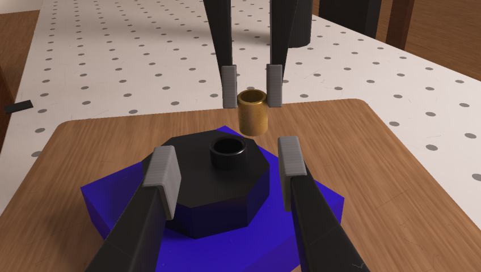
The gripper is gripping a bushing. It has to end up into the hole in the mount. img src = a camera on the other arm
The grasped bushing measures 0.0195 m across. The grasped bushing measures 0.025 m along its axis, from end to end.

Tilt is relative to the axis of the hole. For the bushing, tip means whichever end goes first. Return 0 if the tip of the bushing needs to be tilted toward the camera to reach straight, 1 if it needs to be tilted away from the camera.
0
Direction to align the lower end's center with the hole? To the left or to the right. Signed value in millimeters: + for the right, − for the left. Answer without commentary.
-17.8
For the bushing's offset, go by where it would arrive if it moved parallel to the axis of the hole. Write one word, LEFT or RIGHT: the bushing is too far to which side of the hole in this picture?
RIGHT
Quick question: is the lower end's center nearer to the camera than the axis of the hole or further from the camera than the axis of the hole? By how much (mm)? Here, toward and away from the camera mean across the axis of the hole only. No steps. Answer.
Further, 4.1 mm
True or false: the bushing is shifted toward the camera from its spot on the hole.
False
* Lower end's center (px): [253, 127]
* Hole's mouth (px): [228, 144]
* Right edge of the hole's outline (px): [242, 144]
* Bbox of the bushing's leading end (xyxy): [239, 119, 267, 136]
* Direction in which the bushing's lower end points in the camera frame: [0.06, 0.80, 0.60]
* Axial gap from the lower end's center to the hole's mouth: 10.3 mm
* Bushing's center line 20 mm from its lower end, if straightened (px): [253, 101]
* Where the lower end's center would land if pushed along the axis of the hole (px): [253, 140]
